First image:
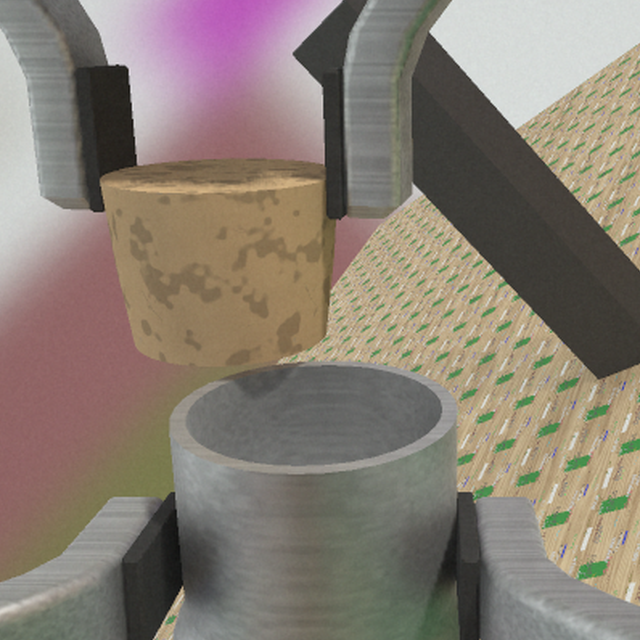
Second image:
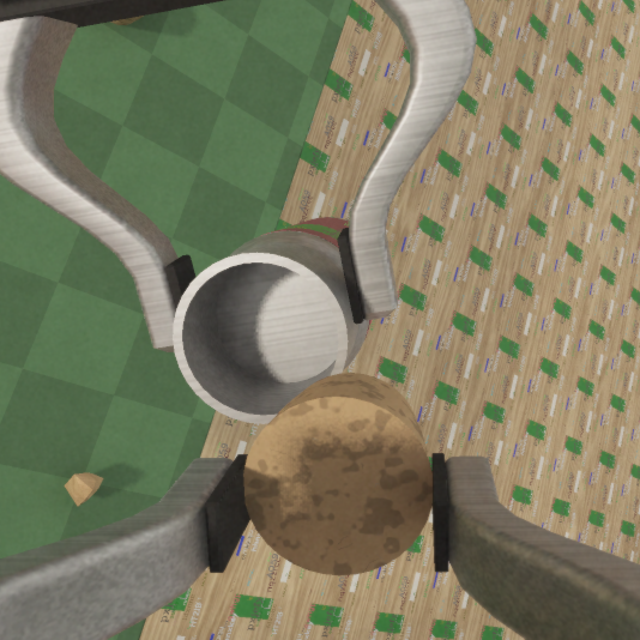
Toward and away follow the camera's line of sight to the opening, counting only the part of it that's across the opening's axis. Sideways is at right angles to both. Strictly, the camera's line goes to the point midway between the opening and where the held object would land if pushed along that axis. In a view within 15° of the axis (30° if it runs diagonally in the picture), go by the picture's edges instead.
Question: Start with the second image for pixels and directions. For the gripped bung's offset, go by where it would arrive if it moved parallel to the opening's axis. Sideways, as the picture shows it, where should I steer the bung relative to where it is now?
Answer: Further left
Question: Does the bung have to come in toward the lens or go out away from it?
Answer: in
